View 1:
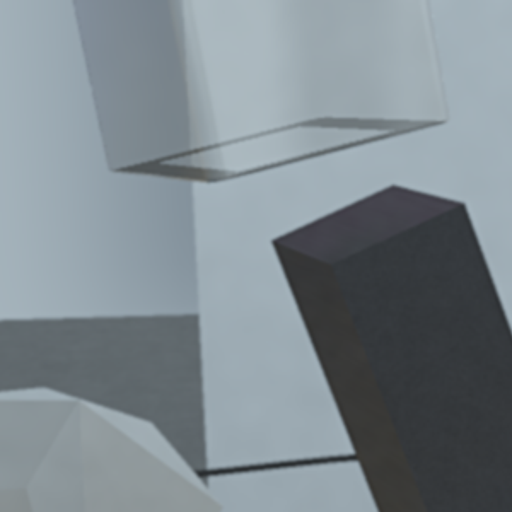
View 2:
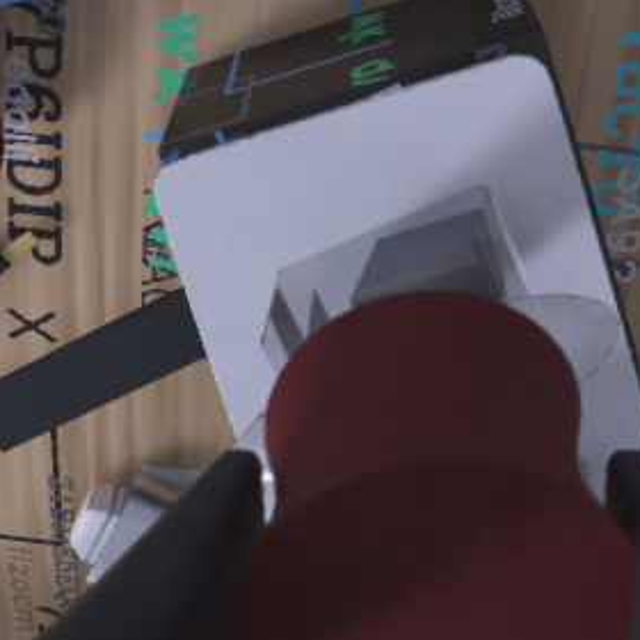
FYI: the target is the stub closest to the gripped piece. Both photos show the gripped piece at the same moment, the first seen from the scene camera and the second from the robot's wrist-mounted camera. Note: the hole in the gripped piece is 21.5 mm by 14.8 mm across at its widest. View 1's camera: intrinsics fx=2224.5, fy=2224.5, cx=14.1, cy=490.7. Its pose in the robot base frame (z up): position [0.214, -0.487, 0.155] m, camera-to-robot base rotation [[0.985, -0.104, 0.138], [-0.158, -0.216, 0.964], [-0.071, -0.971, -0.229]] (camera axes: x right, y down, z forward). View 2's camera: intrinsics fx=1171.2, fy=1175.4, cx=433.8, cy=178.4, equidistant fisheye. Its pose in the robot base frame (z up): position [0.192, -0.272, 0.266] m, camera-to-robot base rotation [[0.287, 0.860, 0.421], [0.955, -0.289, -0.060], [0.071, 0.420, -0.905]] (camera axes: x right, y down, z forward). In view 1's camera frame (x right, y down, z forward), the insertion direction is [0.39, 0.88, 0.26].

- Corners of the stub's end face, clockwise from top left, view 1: (270, 240), (393, 184), (464, 202), (330, 264)
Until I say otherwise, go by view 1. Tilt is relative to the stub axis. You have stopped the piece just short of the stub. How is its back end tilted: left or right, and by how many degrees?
Right, 10°
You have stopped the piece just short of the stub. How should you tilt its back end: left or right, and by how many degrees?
Left, 10°
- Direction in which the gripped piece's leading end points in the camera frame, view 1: [0.22, 0.95, 0.23]
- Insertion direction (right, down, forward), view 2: [0.03, -0.11, 0.99]
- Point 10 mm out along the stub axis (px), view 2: (430, 344)
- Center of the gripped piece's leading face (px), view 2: (414, 304)
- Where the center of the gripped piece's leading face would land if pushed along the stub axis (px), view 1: (310, 247)
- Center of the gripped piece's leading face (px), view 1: (270, 147)
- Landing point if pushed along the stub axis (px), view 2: (417, 288)
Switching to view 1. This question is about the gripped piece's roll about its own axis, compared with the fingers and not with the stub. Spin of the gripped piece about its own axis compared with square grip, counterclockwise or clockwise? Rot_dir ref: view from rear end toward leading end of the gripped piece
Counterclockwise
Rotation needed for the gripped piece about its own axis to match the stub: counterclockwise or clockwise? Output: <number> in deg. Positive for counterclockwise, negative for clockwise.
-7
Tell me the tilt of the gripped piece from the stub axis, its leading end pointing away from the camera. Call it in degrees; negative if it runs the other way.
-3
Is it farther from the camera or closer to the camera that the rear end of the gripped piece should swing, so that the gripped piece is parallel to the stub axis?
Closer
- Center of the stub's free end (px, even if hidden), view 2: (432, 325)
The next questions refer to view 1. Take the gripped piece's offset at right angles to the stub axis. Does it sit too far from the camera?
No.
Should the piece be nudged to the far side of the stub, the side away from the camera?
Yes
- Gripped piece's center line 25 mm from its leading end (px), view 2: (420, 392)
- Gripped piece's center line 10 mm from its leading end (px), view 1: (249, 39)
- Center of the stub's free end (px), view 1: (363, 222)
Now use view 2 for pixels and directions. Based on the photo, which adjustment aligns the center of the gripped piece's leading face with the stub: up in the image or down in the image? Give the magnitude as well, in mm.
5.3 mm down
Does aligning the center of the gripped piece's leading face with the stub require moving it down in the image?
Yes
